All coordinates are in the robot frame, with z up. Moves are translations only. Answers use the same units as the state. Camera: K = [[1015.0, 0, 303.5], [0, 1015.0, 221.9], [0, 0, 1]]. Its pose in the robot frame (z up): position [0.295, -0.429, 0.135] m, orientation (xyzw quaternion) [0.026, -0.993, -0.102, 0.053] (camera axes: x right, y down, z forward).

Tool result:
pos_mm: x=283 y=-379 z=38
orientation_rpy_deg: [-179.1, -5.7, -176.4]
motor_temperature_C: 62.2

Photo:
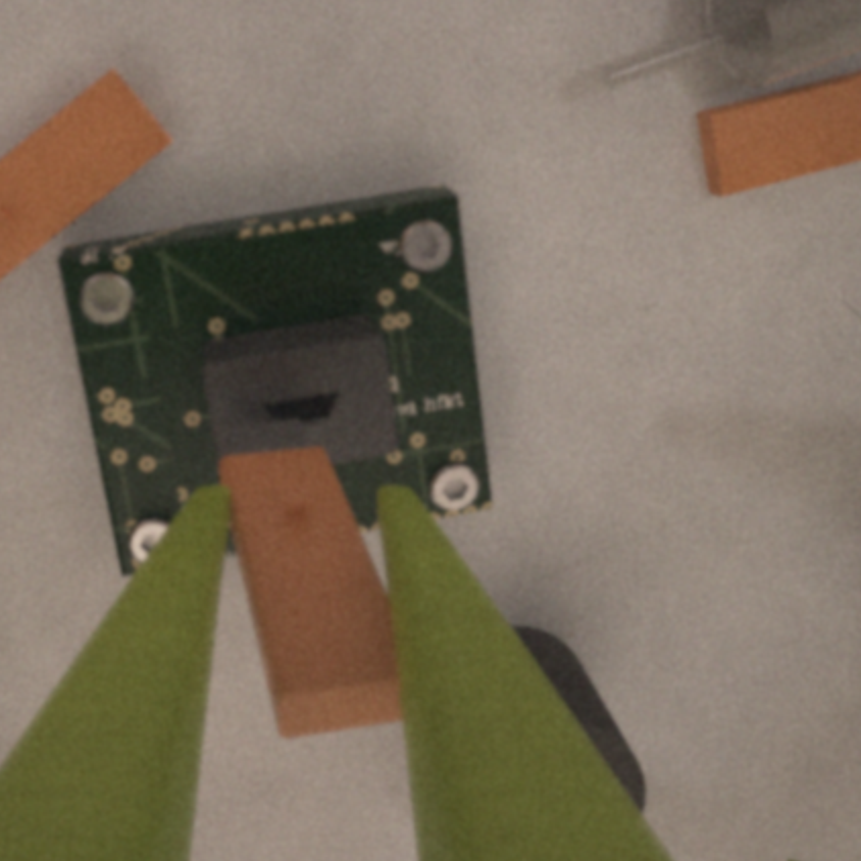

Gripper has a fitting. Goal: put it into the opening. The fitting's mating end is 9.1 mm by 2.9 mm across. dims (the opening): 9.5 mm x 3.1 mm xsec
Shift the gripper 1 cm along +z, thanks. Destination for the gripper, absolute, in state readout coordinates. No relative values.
x=283 y=-379 z=48
